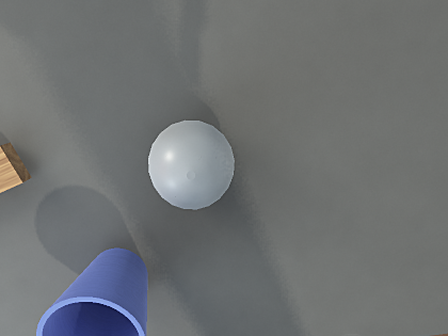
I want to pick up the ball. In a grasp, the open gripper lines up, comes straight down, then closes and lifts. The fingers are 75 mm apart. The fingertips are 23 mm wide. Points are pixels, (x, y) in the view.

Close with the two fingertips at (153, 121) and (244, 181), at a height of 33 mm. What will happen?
It's held firmly, and lifts cleanly.
